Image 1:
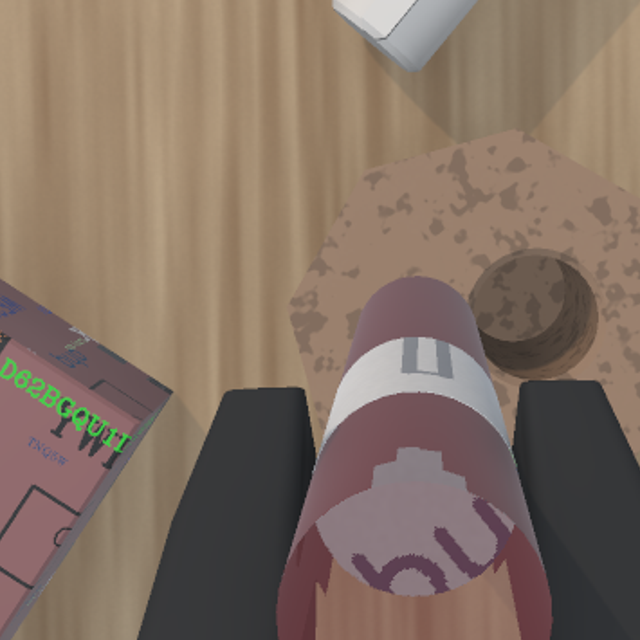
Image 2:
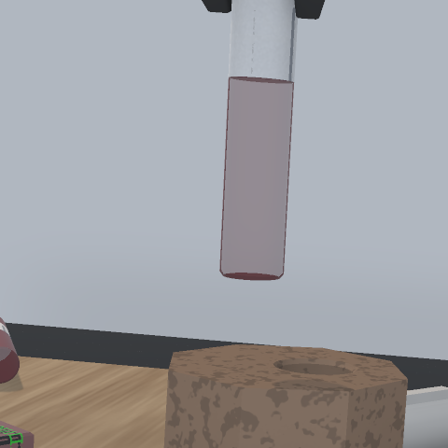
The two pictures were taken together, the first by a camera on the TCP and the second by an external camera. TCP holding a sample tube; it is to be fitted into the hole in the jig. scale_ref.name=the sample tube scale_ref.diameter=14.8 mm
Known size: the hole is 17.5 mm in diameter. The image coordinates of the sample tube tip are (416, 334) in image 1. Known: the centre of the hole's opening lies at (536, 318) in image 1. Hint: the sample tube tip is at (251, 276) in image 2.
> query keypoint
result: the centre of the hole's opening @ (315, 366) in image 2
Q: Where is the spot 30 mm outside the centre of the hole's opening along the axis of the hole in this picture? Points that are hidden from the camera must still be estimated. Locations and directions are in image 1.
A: (561, 350)

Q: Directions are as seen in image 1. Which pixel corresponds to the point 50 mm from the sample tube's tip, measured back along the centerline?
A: (416, 433)

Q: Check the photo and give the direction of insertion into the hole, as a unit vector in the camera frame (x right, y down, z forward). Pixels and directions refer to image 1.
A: [-0.01, -0.05, 1.00]

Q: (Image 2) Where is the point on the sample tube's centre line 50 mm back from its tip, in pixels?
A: (262, 58)

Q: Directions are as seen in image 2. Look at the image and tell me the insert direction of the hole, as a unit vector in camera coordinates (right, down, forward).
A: [-0.07, 0.99, 0.07]

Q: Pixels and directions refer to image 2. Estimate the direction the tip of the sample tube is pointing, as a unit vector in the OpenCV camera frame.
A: [-0.07, 0.99, 0.11]

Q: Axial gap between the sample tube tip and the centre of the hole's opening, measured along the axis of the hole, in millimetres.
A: 19.6 mm

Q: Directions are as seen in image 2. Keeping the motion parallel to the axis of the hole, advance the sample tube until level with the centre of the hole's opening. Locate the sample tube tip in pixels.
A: (246, 359)

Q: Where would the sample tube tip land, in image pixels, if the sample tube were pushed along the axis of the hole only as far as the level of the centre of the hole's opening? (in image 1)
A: (416, 315)

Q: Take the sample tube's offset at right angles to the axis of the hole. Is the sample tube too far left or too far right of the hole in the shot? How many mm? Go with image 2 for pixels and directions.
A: Left, 16.2 mm

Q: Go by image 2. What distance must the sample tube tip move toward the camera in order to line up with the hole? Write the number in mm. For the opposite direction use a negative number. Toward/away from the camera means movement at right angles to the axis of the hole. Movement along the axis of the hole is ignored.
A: 3.6

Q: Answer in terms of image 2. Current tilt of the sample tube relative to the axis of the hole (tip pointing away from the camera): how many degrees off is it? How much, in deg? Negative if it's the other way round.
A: 2

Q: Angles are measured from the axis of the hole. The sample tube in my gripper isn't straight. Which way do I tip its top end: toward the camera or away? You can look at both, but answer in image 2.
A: Away from the camera.

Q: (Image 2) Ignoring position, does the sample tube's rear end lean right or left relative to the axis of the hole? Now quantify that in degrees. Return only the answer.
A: left, 1°

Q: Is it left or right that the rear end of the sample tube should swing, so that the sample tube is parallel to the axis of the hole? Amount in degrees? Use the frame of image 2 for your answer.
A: right, 1°

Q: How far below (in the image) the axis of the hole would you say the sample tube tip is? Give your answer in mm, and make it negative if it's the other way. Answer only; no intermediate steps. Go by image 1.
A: -0.4
